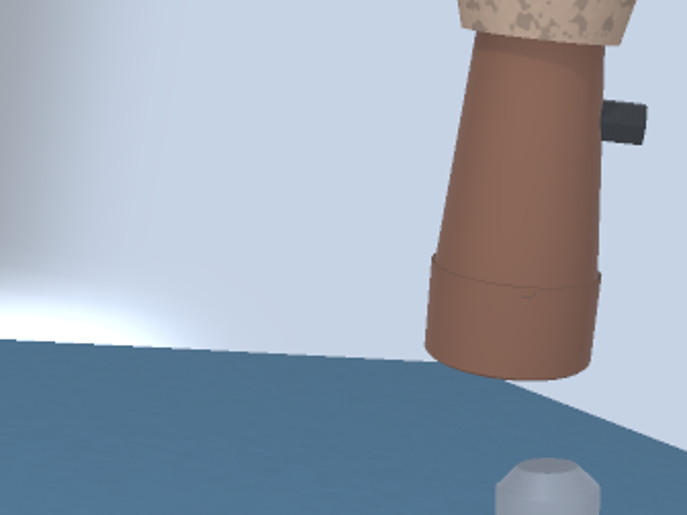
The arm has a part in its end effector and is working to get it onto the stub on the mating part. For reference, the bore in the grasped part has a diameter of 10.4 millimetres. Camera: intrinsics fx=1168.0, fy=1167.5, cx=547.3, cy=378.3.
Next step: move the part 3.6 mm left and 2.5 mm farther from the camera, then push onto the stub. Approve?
No. That move goes the wrong way. Tilt the part's back end 6 degrees left and 8 degrees farther from the camera, pivoting on its leading end. Shift the part 3.6 mm right and 2.5 mm farther from the camera. Then slide it straight on.
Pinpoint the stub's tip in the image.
(547, 465)
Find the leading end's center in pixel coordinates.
(507, 354)
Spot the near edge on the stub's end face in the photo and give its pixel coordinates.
(548, 473)
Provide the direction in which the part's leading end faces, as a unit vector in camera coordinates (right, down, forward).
[-0.11, 0.94, 0.32]
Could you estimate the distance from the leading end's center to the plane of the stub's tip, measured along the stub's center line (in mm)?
10.8 mm
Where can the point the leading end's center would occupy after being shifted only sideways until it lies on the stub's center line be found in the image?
(547, 349)
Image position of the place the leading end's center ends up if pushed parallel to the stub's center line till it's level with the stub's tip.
(508, 473)
